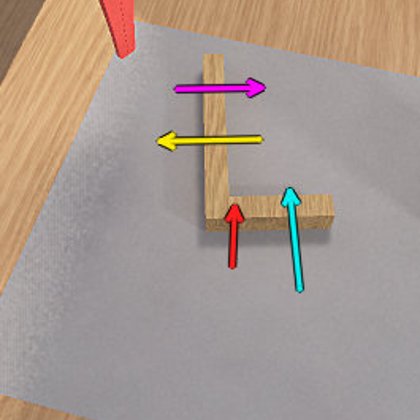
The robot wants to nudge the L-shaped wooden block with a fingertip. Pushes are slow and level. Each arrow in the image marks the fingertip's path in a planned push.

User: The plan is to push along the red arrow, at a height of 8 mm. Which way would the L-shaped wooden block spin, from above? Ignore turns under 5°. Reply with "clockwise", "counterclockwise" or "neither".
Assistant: neither
